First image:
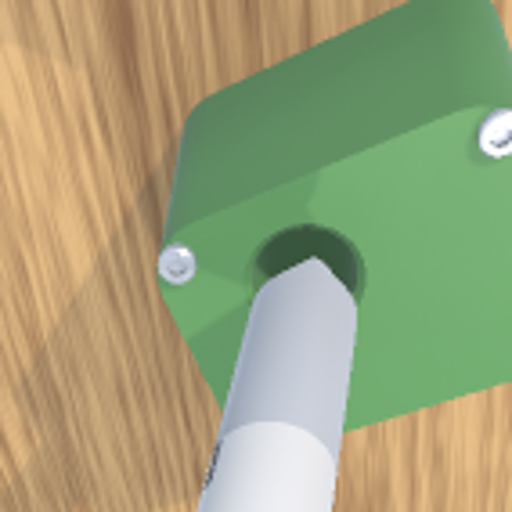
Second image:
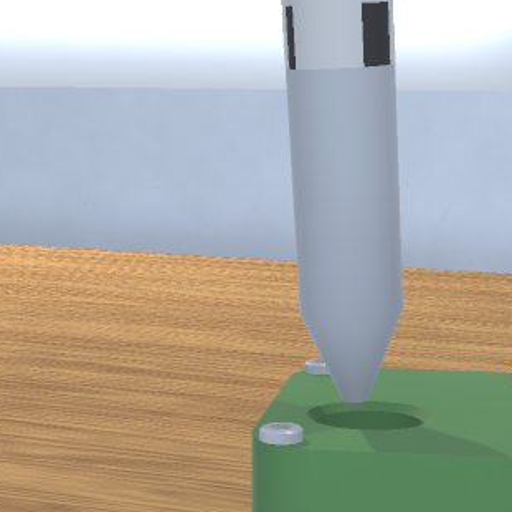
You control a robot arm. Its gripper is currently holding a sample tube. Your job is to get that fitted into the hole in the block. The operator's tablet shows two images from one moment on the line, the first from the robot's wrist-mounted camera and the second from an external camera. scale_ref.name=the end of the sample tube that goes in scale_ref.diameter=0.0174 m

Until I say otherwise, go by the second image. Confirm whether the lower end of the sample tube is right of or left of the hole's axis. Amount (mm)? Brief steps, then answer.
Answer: Tip at (355, 399), hole at (369, 414)
Gap along the axis ≈ 2.0 mm
Pushed straight in, it lands at (355, 410)
Its miss has a component of 14.7 px left
Scale that way ≈ 5.84 px/mm
Offset = 14.7 / 5.84 = 2.5 mm
Final answer: left, 2.5 mm
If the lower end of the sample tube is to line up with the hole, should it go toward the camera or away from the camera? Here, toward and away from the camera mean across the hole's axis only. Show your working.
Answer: The second image: tip at (355, 399), hole at (369, 414)
The first image: tip at (313, 270), hole at (304, 282)
Let g be the gap along the axis, d the offset away from the second image's camera, and s the offset to the right in the second image
s ≈ -2.5 mm
In the second image it looks 2.6 mm out along the axis: 0.97 g + 0.23 d = 2.6
In the first image it looks 1.5 mm across the axis (right is positive): 0.91 d + 0.42 s = 1.5
Solving: g = 2.0 mm, d = 2.8 mm
Final answer: toward
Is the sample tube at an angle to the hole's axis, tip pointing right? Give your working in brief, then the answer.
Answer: Tip at (355, 399)
50 mm back along its center line: (341, 99)
If it were straight, that would be at (360, 98)
The difference has a component of 18.5 px left
At about 6.2 px/mm, that's 18.5 / 6.2 = 3.0 mm
Its tail end leans asin(3.0 / 50) = 3° that way, so its tip points right
Final answer: yes
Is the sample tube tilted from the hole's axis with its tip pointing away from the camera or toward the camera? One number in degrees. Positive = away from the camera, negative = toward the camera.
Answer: +5
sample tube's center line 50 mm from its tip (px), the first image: (277, 450)
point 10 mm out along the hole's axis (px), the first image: (304, 313)
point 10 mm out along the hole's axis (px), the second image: (371, 356)
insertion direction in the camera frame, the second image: [-0.02, 0.97, 0.23]
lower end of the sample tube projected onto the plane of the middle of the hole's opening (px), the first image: (313, 263)
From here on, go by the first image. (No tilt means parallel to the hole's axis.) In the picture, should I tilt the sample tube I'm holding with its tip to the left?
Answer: Yes
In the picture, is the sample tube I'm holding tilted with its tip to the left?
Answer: No
